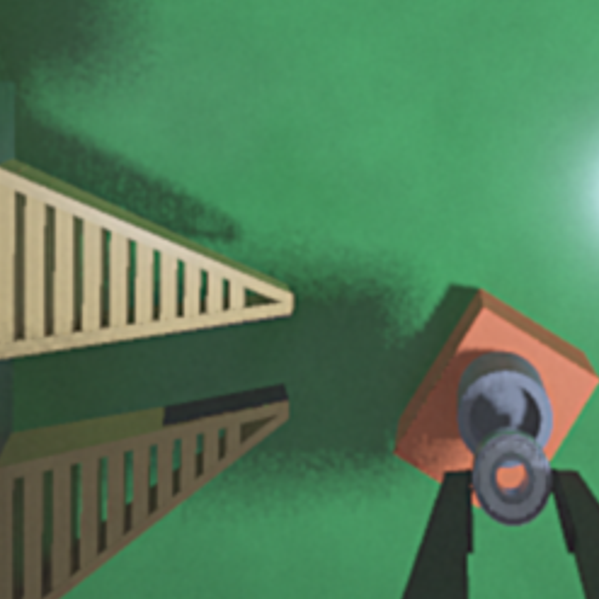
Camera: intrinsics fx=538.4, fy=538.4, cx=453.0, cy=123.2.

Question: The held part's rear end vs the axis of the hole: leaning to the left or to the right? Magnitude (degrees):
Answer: Right, 3°
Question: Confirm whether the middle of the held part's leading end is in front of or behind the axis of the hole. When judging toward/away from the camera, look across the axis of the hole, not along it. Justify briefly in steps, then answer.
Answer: Leading end at (509, 470), hole at (505, 419)
Gap along the axis ≈ 12.9 mm
Pushed straight in, it lands at (504, 441)
Its miss has a component of 21.0 px away from the viewer
Scale that way ≈ 3.67 px/mm
Offset = 21.0 / 3.67 = 5.7 mm
So: Behind
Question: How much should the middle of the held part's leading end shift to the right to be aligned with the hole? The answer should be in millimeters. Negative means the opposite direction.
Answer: +1.2
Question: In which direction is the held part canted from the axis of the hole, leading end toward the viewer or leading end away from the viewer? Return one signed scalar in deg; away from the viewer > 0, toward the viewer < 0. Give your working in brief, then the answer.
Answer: Leading end at (509, 470)
10 mm back along its center line: (513, 480)
If it were straight, that would be at (513, 498)
The difference has a component of 15.3 px toward the viewer
At about 4.34 px/mm, that's 15.3 / 4.34 = 3.5 mm
Its rear end leans asin(3.5 / 10) = 20° that way, so its leading end points away from the viewer
So: +20
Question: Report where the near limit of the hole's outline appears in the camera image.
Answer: (499, 383)
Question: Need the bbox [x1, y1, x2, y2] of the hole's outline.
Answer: [469, 383, 541, 455]
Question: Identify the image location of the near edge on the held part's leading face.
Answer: (501, 428)
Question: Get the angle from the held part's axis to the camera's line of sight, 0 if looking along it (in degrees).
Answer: 12°
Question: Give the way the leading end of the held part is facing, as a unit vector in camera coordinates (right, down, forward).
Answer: [0.00, 0.37, 0.93]
